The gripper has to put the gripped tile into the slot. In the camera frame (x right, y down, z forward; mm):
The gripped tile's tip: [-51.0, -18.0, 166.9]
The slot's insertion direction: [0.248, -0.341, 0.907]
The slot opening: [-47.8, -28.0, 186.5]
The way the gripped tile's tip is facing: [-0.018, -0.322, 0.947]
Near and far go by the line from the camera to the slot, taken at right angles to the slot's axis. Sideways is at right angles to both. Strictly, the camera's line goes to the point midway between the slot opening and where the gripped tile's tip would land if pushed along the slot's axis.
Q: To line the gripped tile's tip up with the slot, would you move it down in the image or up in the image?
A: up
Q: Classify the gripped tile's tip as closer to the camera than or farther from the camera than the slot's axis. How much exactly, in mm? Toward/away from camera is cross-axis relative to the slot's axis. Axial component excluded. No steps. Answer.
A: closer, 1.0 mm
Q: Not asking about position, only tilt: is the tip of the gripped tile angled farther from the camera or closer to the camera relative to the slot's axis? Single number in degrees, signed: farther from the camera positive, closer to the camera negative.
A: 15
